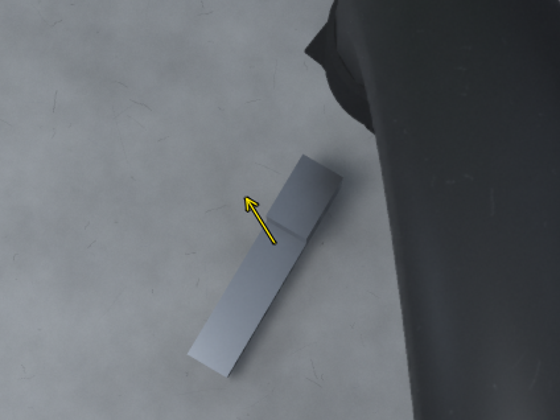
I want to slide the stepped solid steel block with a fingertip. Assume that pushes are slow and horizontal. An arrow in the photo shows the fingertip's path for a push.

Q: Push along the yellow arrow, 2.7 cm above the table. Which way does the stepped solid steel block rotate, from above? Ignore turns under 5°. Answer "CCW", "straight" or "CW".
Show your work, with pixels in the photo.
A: The push goes from (274, 242) to (246, 198).
In the photo, it goes mostly up.
The center of mass is at (276, 249).
The push's line passes through the center of mass.
Pushing up, through the center of mass, slides it with almost no turn.
Answer: straight
